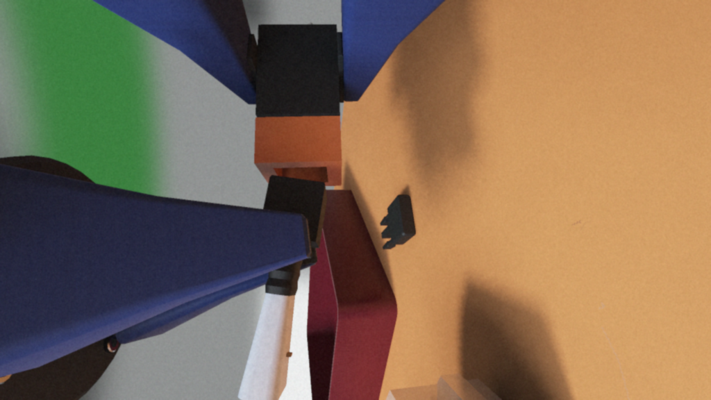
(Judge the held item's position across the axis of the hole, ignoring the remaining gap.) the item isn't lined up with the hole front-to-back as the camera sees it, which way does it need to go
back, away from the camera
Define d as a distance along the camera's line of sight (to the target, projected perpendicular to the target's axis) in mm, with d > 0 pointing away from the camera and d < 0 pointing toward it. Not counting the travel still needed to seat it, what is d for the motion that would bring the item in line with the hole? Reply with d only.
8.9
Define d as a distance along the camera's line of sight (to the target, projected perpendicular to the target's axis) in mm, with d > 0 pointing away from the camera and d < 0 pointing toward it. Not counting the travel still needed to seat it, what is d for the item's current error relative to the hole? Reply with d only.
-8.9
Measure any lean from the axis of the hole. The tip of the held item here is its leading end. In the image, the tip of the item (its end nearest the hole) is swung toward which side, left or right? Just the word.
right
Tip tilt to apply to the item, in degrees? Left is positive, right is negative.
+10°
